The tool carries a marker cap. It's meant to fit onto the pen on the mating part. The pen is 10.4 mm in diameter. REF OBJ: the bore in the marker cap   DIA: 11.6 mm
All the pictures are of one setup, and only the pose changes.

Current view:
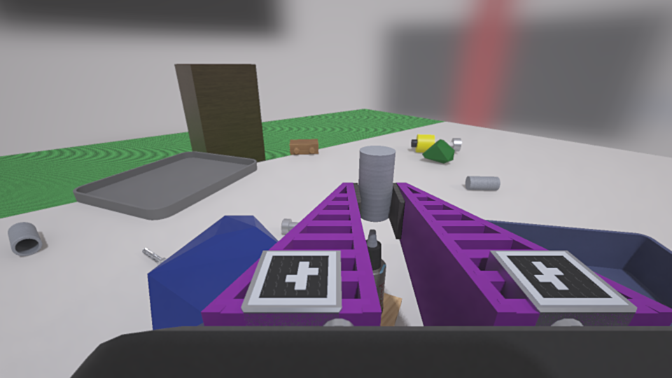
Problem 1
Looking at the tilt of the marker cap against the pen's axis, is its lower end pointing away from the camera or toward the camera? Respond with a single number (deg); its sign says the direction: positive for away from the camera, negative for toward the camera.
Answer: 0.0
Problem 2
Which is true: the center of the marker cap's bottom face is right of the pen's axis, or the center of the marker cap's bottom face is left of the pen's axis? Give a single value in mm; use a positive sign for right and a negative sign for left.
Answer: 0.0
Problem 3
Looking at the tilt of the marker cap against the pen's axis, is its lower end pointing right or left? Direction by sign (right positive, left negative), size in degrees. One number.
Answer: 0.0
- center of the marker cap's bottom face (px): (373, 214)

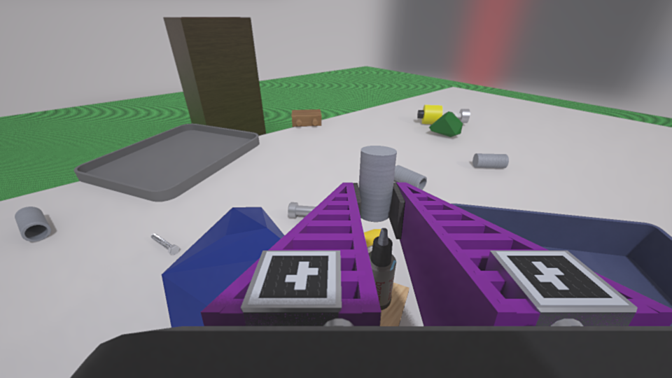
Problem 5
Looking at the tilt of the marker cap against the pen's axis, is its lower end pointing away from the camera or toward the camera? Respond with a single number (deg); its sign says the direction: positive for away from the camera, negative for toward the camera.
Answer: -7.8
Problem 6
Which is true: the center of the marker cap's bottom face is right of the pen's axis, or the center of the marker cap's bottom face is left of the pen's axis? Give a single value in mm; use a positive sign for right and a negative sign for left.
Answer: -5.7
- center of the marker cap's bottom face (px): (373, 214)

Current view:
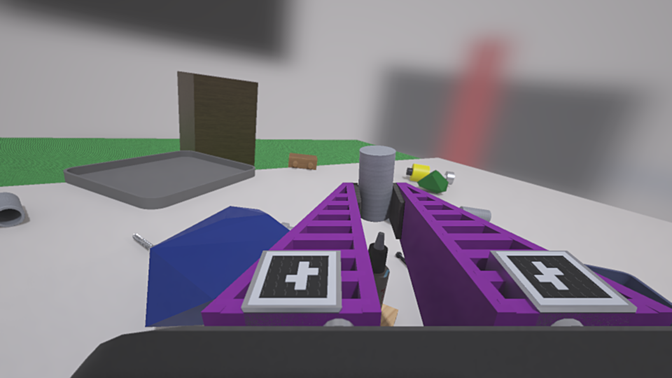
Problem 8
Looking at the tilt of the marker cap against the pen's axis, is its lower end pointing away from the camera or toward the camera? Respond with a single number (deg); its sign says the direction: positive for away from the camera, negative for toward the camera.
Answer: 7.0
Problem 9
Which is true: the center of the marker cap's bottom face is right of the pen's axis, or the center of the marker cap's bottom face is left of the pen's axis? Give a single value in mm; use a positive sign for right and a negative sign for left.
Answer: -5.3
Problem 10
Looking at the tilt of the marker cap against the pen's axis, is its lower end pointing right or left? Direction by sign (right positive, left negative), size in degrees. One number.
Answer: 6.2
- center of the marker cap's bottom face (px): (373, 214)

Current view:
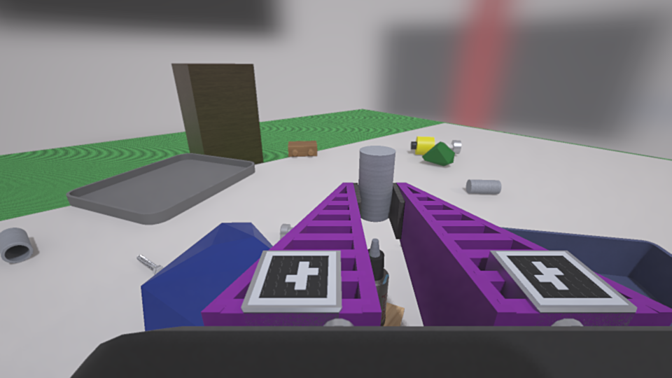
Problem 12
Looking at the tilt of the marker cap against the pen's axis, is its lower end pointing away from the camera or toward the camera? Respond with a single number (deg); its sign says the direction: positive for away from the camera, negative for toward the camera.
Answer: 0.0
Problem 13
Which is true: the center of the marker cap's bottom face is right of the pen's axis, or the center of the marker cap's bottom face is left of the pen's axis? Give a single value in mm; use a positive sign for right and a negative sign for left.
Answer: -1.6
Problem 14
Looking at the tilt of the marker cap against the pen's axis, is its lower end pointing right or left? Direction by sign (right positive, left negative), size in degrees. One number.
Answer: 0.2
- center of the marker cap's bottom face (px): (373, 214)

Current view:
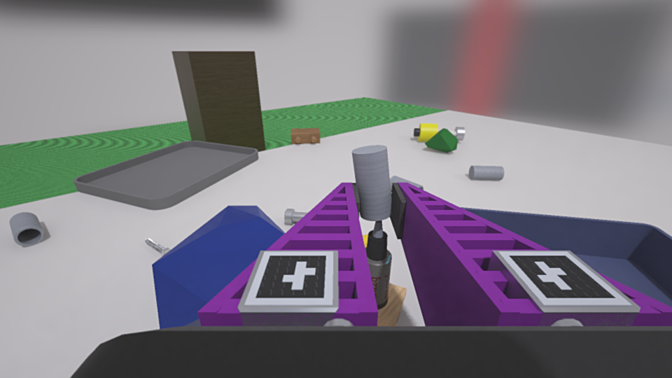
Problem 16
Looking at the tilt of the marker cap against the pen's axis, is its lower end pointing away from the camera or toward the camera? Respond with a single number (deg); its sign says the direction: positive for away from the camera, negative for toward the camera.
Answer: -4.7
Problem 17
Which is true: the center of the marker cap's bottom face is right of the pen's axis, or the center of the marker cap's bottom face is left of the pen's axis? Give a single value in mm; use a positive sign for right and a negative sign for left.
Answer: -1.4
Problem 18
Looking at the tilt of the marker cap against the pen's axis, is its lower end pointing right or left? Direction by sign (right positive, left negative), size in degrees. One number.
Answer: 9.4
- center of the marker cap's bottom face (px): (376, 214)

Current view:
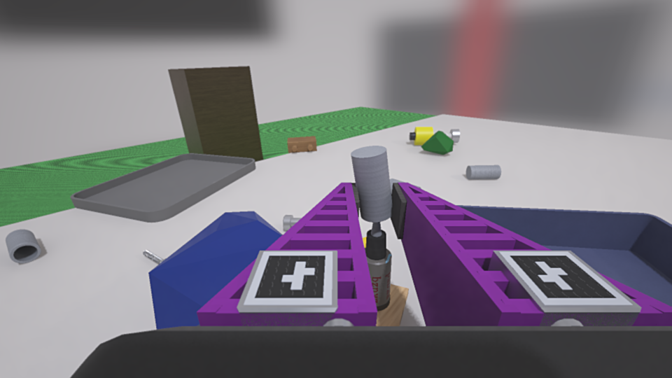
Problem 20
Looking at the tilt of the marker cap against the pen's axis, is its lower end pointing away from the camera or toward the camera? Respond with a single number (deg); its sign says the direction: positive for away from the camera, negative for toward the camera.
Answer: 1.6
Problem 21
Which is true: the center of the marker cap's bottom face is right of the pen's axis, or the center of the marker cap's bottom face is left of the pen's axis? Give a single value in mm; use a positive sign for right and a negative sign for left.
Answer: 0.0
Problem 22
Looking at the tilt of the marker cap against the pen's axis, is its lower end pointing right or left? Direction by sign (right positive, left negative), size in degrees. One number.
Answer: 7.6
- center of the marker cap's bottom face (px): (376, 214)

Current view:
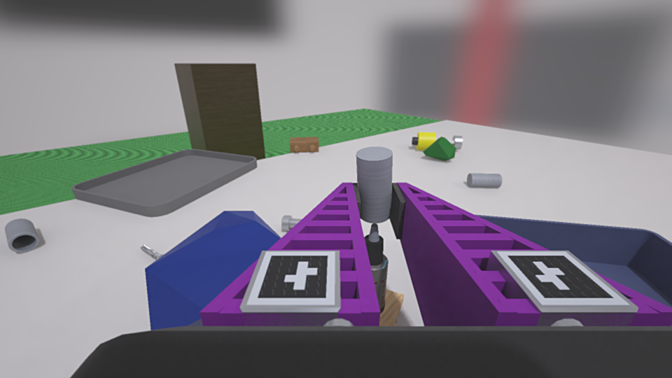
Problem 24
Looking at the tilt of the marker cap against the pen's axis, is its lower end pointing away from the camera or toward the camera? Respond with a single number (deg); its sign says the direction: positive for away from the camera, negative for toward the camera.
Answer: 6.3
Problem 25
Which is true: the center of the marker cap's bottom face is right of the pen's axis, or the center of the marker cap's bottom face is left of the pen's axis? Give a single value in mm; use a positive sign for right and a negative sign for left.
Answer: -0.2
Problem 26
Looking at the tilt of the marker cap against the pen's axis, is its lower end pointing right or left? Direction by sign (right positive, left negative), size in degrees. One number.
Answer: 3.3
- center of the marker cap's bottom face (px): (374, 214)

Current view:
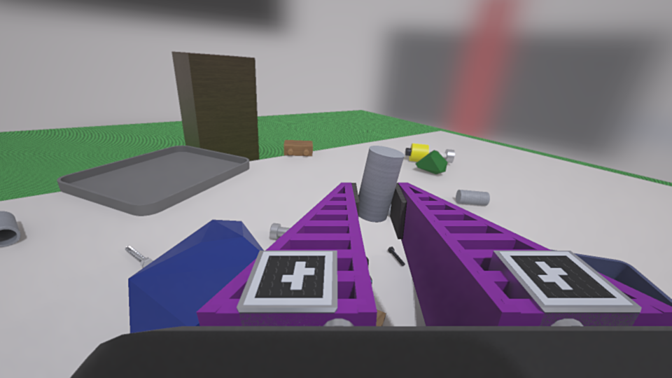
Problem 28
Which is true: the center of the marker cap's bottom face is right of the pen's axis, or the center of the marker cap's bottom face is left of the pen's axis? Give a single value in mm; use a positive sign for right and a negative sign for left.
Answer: 2.5
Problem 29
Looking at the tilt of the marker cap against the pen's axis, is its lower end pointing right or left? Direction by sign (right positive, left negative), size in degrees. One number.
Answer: -6.0
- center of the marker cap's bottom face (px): (370, 214)
